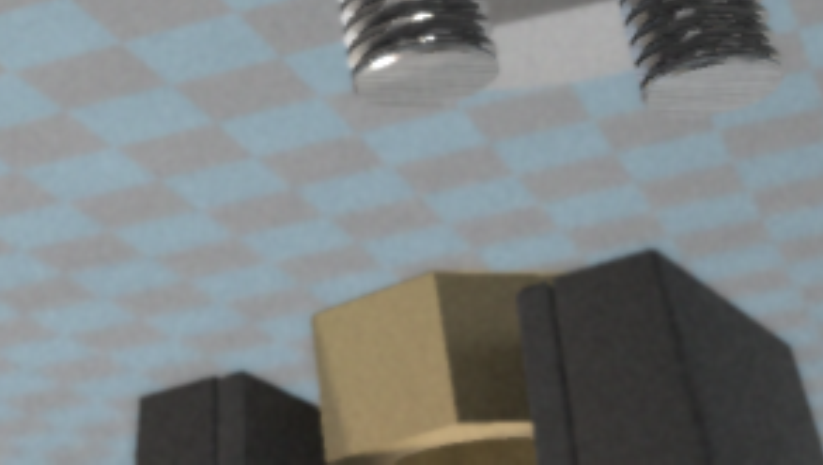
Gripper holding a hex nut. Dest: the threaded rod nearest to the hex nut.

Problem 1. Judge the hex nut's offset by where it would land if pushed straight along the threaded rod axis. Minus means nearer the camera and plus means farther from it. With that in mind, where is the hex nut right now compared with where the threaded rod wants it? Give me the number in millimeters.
-1 mm
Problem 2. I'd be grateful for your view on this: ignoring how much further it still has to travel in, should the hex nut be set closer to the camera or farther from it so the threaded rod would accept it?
farther
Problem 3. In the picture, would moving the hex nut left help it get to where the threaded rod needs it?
No
